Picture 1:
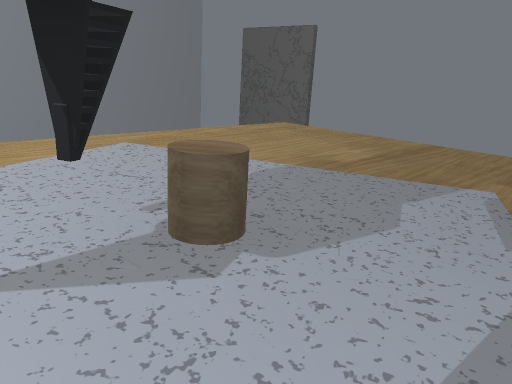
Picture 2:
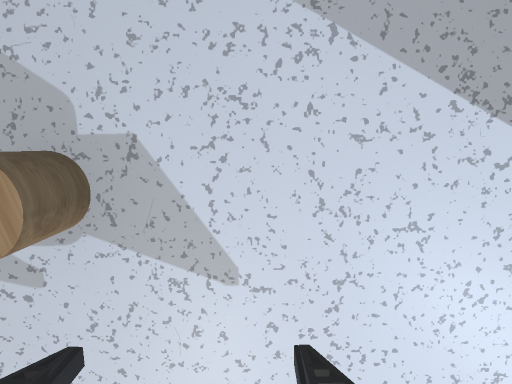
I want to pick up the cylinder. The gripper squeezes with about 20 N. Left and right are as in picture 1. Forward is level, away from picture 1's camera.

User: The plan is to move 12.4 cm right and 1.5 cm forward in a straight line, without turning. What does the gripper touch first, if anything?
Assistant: The cylinder
